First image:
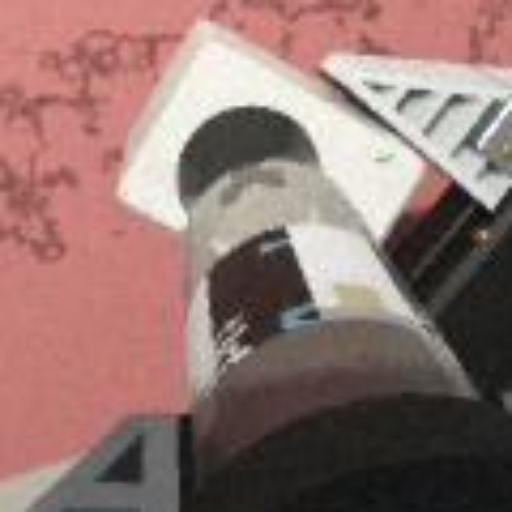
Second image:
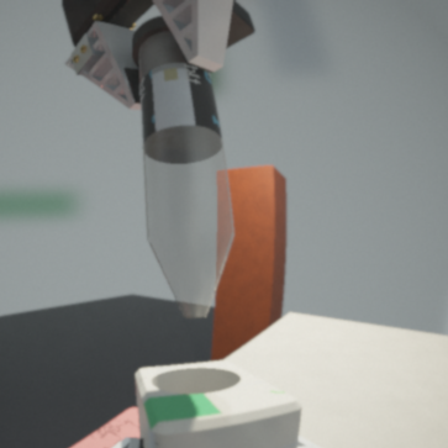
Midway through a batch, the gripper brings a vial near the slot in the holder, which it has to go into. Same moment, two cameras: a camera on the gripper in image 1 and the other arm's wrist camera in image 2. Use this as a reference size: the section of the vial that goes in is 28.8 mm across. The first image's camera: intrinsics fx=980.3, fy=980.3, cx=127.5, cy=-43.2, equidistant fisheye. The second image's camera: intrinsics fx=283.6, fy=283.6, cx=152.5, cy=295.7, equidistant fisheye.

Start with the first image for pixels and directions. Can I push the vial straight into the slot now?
Yes. It's lined up and straight, so slide it straight in.
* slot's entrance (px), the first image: [249, 177]
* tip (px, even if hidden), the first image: [258, 202]
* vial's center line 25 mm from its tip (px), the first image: [272, 245]
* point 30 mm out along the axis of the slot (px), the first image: [263, 218]
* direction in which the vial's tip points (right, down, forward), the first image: [0.04, -0.03, 1.00]
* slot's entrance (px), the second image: [196, 378]
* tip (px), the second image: [195, 316]
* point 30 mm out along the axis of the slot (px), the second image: [193, 288]
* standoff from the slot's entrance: 21 mm
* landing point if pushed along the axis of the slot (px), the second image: [196, 378]
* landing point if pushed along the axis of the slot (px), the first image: [248, 175]
